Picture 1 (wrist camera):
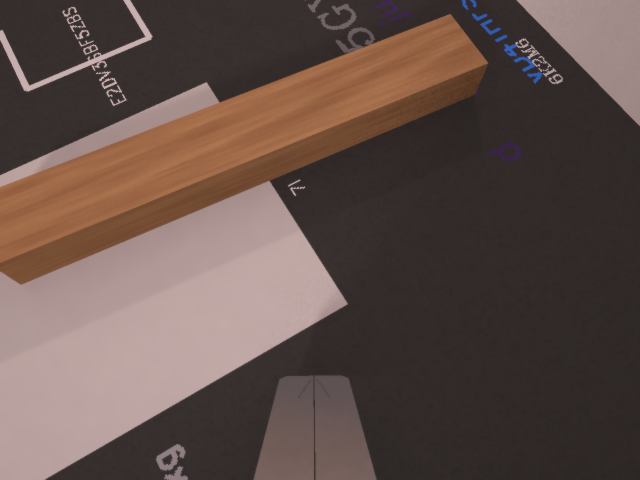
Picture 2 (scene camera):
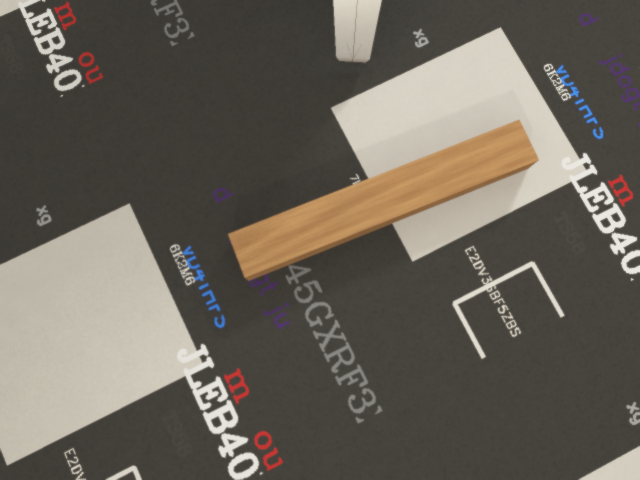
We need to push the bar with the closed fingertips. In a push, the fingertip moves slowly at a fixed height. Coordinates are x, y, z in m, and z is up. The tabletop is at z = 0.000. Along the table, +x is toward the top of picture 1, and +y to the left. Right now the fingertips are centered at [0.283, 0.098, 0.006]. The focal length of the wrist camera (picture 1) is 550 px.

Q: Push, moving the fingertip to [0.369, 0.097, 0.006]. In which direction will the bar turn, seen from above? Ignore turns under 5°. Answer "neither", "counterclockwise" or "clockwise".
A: counterclockwise

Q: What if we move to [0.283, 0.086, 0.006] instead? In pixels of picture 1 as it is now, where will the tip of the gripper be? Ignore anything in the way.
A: [369, 386]

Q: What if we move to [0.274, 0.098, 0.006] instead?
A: [313, 433]

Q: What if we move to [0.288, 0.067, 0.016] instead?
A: [471, 353]

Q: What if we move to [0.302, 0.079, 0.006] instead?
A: [398, 300]
